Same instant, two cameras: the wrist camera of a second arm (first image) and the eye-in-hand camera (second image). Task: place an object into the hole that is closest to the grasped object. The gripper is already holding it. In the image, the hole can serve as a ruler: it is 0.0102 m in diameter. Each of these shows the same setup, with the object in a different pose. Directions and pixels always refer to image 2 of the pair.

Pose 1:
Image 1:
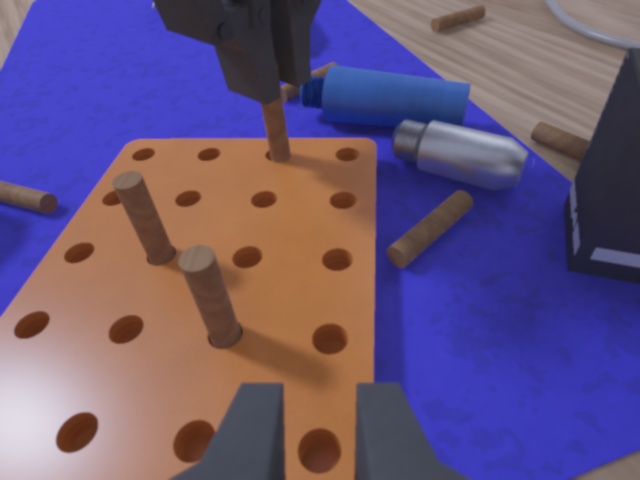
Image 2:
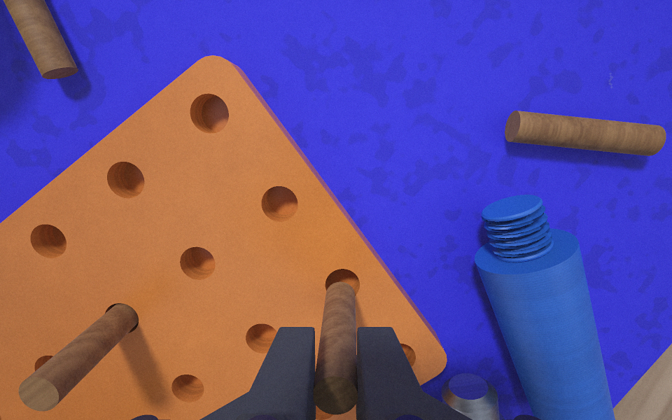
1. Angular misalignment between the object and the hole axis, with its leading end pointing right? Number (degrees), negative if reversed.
2
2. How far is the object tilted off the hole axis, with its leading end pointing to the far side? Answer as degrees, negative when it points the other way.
-1
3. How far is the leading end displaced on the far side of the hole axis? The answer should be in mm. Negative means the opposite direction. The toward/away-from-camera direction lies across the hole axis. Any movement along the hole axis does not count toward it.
3.1
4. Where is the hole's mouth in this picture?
[342, 285]

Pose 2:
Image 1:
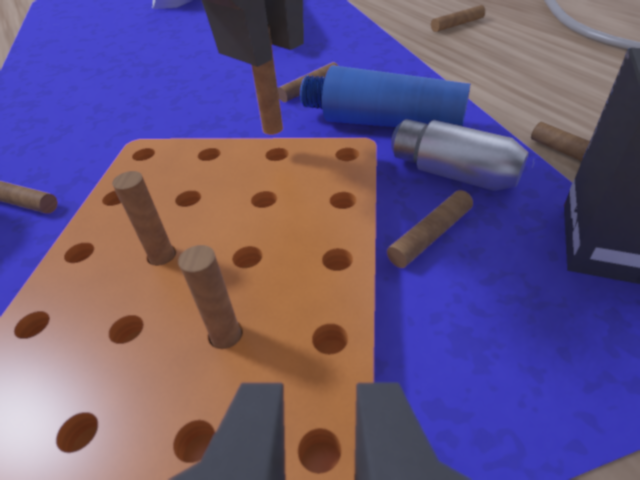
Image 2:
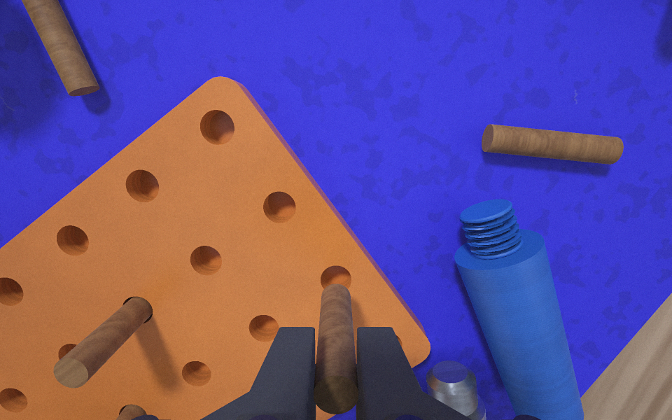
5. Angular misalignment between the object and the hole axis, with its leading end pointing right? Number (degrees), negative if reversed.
0
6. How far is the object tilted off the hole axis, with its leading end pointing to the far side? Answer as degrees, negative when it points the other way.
0
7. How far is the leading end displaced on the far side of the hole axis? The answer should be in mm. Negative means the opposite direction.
0.0
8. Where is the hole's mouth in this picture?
[336, 280]
